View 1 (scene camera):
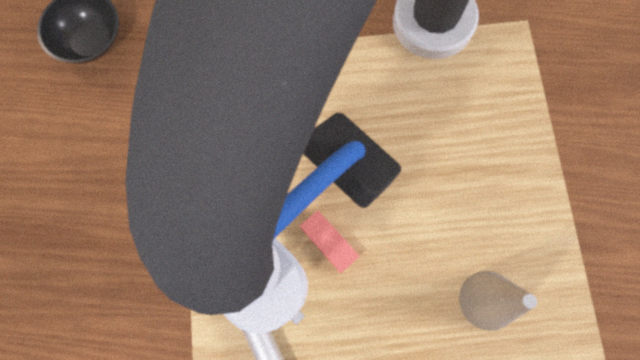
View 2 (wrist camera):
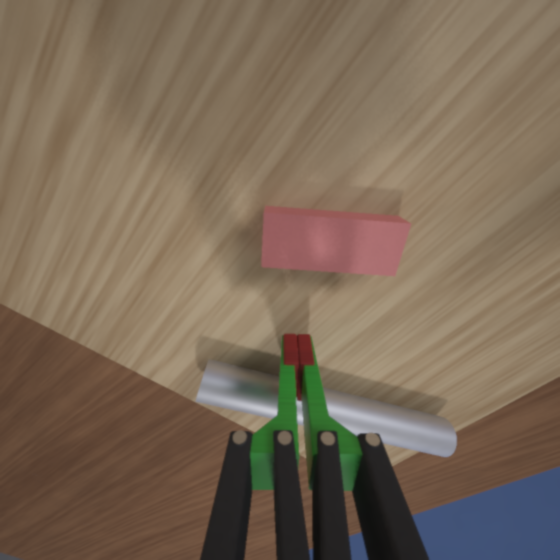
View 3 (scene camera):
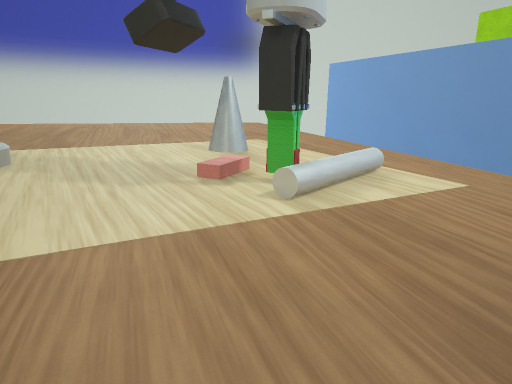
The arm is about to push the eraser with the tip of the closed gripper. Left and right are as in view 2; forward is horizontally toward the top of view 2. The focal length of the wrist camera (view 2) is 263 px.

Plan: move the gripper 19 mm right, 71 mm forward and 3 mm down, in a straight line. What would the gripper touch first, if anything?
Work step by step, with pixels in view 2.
Path of the gripper's tip: (295, 352) to (343, 224)
Height above the table: 9 mm to 5 mm
After 40 mm, a finger hits the eraser at (337, 271).
Answer: The eraser
